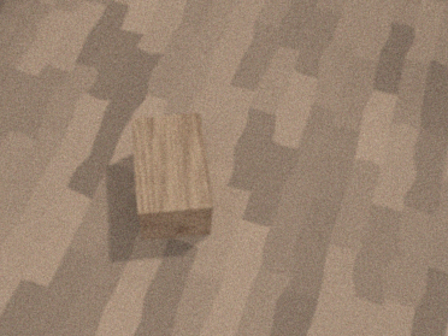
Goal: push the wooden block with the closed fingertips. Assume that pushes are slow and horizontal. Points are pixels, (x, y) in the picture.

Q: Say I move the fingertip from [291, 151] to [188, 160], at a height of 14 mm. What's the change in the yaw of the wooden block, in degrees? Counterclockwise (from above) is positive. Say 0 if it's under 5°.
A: 21

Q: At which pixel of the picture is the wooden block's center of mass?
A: [171, 176]
